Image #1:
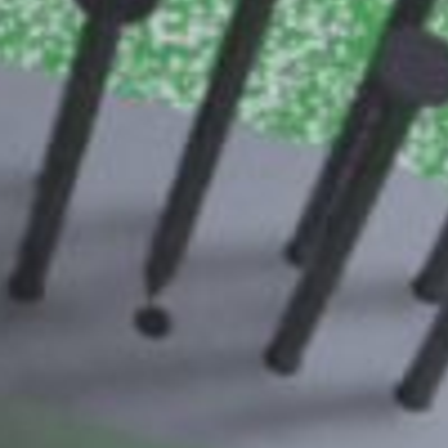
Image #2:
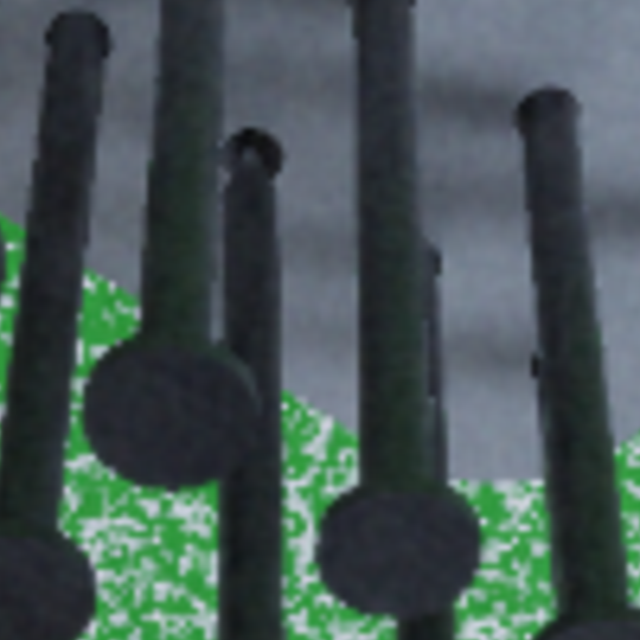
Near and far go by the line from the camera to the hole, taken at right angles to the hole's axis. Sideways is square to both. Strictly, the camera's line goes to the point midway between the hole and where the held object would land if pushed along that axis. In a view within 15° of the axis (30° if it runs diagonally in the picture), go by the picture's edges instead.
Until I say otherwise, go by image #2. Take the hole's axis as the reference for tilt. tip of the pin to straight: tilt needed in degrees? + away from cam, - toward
-1.9°
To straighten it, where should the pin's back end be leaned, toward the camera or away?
It should be leaned away from the camera.
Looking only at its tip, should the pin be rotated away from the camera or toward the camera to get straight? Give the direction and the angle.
Toward the camera, 1.9°
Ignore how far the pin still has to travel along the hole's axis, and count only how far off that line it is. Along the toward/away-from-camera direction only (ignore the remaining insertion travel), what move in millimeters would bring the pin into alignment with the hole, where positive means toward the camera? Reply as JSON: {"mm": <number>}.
{"mm": -1.3}
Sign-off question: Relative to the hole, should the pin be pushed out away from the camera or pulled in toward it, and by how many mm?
Out away from the camera, 1.3 mm
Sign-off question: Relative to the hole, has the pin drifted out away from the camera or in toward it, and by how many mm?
In toward the camera, 1.3 mm
